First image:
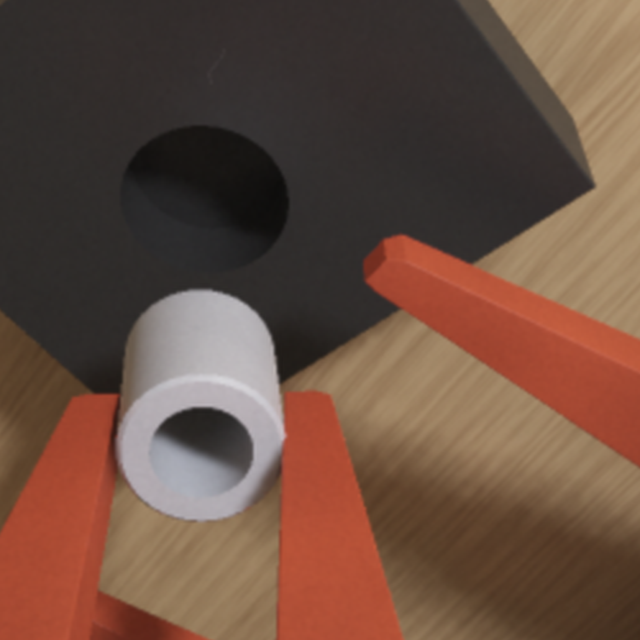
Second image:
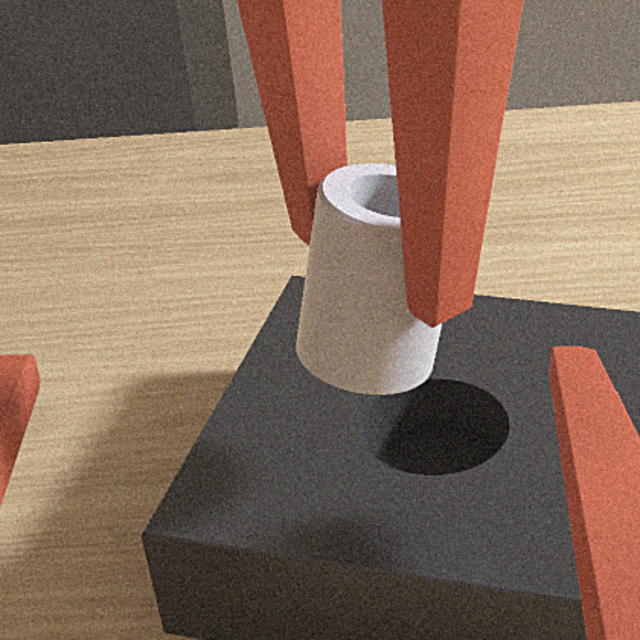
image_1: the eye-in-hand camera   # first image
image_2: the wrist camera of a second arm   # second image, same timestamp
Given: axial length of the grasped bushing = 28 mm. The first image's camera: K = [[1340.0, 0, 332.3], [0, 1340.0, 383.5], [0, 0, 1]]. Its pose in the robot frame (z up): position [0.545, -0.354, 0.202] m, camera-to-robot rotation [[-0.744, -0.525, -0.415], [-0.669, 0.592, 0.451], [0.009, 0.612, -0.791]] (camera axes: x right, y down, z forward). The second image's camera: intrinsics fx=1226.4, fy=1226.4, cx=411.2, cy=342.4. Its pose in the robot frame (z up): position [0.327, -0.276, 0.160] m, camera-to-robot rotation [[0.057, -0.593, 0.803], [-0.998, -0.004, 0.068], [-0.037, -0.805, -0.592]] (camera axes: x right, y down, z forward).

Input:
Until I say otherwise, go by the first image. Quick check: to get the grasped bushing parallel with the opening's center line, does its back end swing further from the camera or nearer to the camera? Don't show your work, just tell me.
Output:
further

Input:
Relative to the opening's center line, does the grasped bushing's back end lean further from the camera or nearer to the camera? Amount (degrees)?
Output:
12° nearer

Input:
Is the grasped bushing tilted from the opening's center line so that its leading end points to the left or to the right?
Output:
left

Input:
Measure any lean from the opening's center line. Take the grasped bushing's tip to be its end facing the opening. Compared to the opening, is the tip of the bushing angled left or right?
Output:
Left.

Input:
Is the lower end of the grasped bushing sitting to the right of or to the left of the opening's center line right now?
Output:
right

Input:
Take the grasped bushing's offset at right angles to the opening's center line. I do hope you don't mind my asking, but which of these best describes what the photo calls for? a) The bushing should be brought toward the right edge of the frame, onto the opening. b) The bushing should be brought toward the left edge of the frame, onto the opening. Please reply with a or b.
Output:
b

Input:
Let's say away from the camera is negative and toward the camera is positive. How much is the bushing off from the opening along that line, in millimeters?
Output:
-13 mm

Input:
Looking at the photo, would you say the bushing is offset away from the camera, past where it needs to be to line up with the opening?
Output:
Yes
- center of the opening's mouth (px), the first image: (204, 202)
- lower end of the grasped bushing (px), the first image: (200, 358)
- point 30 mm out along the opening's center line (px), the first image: (190, 314)
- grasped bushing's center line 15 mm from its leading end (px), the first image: (200, 406)
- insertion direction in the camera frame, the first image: [-0.01, -0.61, 0.79]
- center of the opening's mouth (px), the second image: (434, 424)
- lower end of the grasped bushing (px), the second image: (365, 353)
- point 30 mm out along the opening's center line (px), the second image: (429, 279)
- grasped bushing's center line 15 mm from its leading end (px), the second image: (379, 271)
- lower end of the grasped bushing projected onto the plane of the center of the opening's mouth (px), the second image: (372, 458)
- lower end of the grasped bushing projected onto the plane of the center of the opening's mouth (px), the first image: (209, 275)

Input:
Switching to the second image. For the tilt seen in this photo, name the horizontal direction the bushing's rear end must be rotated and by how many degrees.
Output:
Left, 12°

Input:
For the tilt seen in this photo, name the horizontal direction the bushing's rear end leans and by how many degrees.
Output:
Right, 12°

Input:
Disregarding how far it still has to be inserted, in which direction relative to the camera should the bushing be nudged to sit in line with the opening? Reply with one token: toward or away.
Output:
away
